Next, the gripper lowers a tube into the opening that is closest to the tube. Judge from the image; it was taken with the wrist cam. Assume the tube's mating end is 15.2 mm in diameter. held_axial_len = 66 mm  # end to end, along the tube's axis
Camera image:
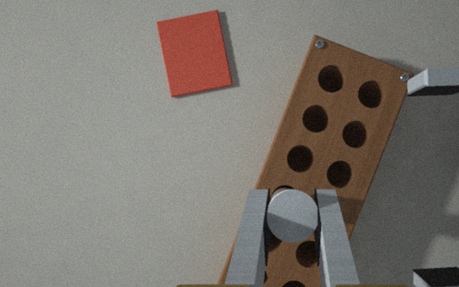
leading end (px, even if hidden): [284, 200]
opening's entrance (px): [284, 198]
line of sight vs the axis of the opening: 7.8 degrees
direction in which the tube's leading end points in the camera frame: [-0.07, 0.06, 1.00]
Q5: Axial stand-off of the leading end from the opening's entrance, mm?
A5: Unclear when looking along the axis: roughly 0 to 14 mm. A side view would settle it.
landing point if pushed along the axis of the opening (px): [284, 198]
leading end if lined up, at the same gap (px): [284, 200]
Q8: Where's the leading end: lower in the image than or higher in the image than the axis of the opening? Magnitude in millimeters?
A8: 0.0 mm
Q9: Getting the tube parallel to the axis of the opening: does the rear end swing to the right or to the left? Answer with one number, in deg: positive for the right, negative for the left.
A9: -4.3
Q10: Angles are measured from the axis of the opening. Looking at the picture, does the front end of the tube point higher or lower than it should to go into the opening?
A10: lower
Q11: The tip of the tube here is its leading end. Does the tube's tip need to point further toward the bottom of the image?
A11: No
